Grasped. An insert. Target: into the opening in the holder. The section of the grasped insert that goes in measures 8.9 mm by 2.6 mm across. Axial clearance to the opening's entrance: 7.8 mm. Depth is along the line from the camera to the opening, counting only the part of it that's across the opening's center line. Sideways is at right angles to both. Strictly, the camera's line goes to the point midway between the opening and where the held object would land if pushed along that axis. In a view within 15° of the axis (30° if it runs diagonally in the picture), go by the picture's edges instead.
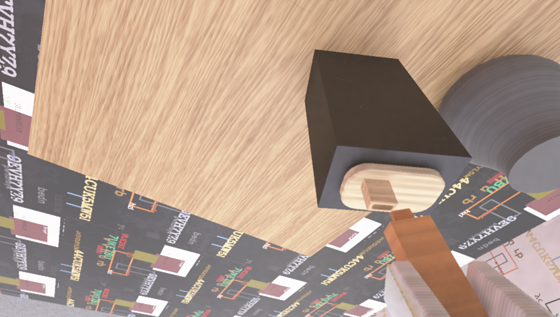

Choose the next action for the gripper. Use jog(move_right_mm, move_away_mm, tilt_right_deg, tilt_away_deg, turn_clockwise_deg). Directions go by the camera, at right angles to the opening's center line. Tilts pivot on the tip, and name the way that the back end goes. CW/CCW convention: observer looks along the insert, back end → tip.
jog(-6.2, 5.0, -6, -12, 7)
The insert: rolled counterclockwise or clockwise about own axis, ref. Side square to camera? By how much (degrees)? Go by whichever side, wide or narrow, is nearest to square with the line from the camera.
Clockwise, 30°
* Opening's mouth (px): [382, 207]
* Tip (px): [399, 210]
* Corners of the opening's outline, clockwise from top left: [373, 203], [394, 205], [391, 210], [370, 209]
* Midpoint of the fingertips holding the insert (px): [435, 282]
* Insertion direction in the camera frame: [0.00, -0.66, 0.75]
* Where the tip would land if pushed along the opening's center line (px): [394, 197]
